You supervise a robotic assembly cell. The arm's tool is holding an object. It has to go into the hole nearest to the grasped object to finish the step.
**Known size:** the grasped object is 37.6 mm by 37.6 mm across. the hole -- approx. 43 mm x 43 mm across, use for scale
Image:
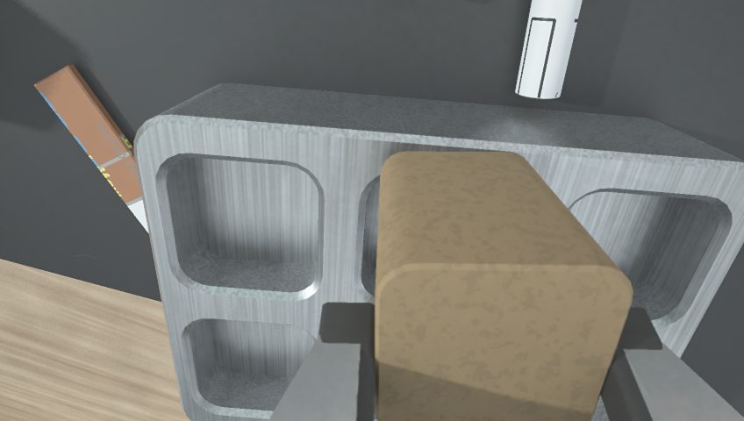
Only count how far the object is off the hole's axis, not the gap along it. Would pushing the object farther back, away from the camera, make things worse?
No

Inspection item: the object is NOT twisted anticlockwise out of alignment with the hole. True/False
False

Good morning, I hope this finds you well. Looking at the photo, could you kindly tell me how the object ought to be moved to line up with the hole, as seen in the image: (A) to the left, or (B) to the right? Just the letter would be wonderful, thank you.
A
